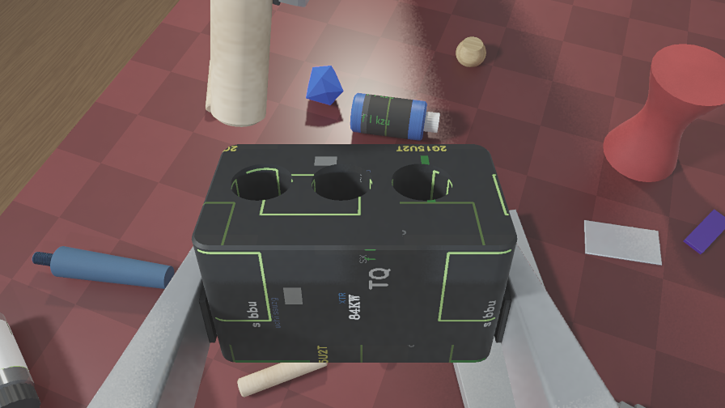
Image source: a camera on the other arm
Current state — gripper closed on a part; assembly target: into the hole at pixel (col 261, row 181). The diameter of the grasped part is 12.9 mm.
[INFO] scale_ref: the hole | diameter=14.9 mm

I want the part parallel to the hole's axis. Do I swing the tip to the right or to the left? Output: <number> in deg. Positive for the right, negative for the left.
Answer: 9
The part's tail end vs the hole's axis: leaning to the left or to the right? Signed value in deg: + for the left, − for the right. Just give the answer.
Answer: -9
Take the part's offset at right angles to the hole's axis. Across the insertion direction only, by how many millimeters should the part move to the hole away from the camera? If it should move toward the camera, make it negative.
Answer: -11 mm
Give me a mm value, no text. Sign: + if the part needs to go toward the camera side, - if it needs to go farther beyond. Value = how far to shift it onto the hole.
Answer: 11
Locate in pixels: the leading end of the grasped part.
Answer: (238, 116)
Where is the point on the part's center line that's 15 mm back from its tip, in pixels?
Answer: (240, 56)
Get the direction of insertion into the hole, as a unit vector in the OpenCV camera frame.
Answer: [0.00, 0.78, 0.63]
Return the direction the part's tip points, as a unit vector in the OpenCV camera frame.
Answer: [-0.15, 0.80, 0.57]
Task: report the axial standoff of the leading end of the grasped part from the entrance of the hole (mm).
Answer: 12 mm
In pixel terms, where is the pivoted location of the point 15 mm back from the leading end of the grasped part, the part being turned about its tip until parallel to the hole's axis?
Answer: (229, 57)
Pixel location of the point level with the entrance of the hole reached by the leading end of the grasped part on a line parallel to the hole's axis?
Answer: (245, 157)
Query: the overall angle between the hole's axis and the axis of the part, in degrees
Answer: 9°
